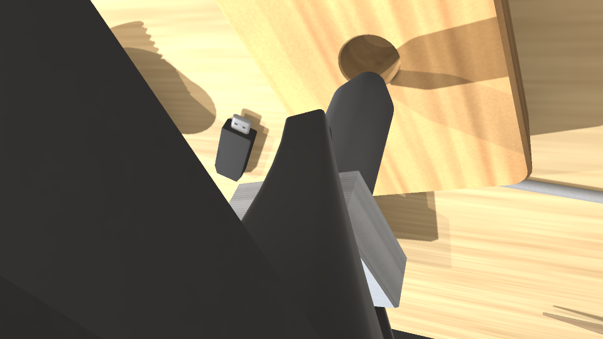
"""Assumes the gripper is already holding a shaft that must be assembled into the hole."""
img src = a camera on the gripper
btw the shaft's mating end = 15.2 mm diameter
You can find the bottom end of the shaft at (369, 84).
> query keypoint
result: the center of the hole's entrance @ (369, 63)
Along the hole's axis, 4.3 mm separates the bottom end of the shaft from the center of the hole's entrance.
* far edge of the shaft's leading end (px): (365, 96)
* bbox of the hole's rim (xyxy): [339, 35, 400, 88]
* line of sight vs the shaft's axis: 37 degrees
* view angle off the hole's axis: 35 degrees
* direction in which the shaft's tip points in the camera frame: [0.30, -0.73, 0.61]
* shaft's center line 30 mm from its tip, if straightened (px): (340, 170)
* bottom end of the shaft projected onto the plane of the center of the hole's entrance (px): (373, 75)
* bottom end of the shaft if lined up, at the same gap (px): (365, 73)

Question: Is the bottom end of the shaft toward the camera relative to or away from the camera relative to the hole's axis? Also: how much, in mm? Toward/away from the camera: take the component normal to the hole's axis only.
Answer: away, 3.0 mm
